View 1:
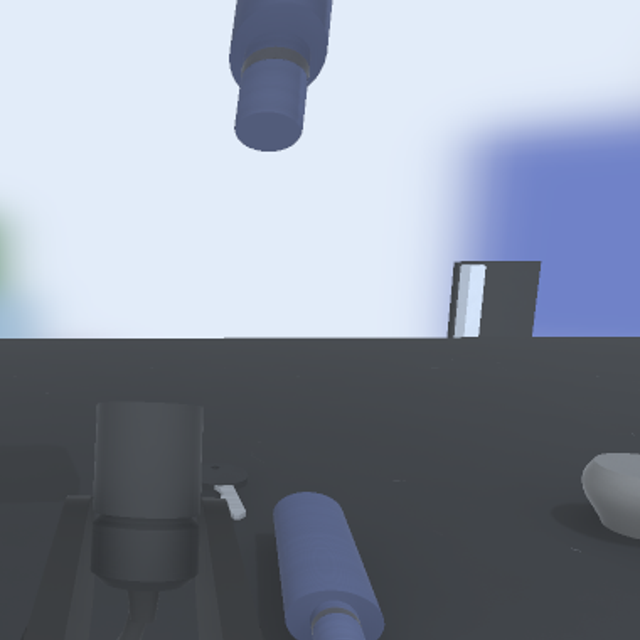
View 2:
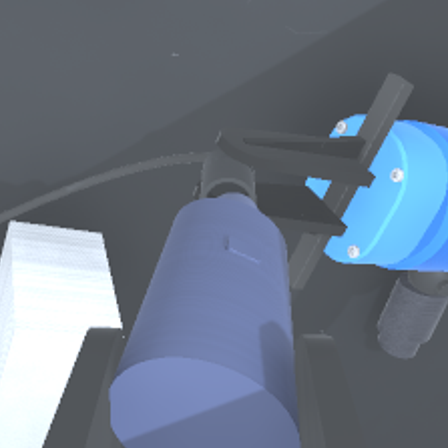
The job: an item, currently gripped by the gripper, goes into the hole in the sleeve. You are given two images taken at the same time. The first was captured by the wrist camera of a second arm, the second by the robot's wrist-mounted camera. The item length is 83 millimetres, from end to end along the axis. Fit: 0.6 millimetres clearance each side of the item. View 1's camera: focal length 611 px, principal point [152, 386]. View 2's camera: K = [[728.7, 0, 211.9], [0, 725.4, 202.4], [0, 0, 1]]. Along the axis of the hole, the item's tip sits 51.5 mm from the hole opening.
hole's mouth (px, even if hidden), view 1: [150, 405]
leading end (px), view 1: [267, 132]
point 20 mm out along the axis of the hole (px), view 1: [154, 287]
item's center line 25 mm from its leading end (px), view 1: [281, 17]
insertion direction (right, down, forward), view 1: [-0.04, 0.99, -0.10]
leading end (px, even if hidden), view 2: [233, 217]
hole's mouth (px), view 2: [227, 203]
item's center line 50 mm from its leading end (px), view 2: [219, 311]
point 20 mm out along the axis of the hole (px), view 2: [227, 233]
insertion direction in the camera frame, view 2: [0.02, -0.43, 0.90]
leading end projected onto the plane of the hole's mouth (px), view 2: [232, 139]
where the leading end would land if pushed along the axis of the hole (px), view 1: [262, 412]

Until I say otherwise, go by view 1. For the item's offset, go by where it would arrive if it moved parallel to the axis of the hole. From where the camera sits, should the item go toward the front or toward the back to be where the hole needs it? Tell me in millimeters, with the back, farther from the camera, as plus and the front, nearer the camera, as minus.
-8.7 mm

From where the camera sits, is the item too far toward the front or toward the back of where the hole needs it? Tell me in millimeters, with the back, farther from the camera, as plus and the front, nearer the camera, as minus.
+8.7 mm

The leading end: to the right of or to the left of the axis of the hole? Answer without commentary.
right

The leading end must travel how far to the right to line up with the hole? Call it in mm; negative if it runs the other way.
-19.0

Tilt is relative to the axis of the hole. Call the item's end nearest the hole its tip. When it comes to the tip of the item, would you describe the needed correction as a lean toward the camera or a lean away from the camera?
Away

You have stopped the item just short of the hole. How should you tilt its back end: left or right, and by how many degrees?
Left, 6°

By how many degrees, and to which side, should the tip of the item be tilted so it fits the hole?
6° to the right

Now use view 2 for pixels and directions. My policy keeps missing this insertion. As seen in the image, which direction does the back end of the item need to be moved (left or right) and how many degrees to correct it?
Right, 3 degrees
